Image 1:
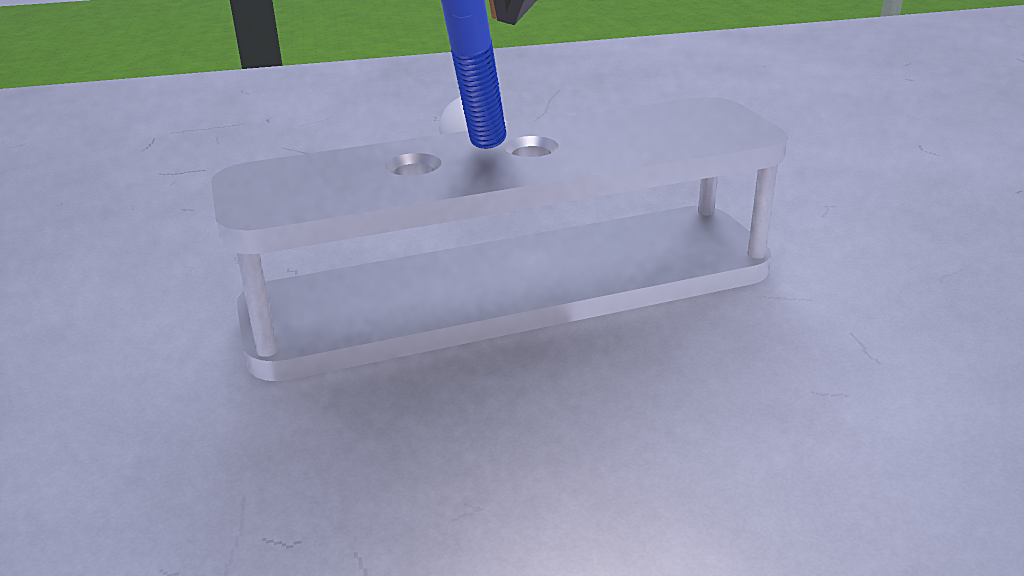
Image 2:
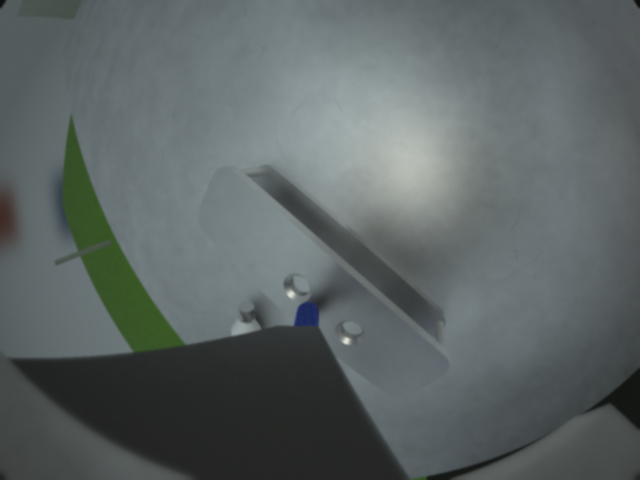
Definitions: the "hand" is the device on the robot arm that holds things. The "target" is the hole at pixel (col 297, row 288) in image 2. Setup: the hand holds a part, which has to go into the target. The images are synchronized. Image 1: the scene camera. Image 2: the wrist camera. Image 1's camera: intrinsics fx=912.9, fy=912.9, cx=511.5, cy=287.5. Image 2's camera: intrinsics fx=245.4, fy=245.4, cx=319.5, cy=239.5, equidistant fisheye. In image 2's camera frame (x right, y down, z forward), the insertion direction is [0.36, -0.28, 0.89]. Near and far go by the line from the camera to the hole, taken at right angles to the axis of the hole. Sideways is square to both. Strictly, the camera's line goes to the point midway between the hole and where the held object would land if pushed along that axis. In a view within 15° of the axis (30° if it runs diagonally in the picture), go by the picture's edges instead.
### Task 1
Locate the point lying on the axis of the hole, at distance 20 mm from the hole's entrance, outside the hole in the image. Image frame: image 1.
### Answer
[530, 71]
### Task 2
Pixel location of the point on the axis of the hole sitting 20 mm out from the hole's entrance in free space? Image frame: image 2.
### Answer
[274, 310]
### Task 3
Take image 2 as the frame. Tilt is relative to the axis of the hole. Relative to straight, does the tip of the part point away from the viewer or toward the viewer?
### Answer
away
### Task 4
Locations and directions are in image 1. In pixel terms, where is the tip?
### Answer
[488, 136]
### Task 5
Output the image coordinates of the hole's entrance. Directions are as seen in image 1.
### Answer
[531, 146]
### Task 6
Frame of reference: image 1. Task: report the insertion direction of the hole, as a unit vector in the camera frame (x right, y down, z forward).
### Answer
[0.02, 0.86, 0.51]
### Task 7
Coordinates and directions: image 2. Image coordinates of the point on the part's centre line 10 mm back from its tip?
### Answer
[306, 322]
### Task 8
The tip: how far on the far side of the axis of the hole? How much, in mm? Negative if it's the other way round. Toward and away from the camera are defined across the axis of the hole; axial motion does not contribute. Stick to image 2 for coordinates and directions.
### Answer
4
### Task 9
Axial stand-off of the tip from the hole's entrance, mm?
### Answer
3 mm
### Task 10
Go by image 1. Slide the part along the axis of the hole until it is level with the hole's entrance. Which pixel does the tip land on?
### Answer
[488, 146]
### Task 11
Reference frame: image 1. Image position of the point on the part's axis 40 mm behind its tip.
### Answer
[463, 5]
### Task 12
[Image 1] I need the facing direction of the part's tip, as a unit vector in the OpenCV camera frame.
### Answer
[0.12, 0.61, 0.79]
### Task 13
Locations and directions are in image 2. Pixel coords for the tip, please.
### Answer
[308, 311]
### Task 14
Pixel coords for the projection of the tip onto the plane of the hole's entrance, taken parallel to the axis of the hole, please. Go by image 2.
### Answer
[310, 308]
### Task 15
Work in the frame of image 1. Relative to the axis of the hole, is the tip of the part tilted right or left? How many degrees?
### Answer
Right, 5.6°
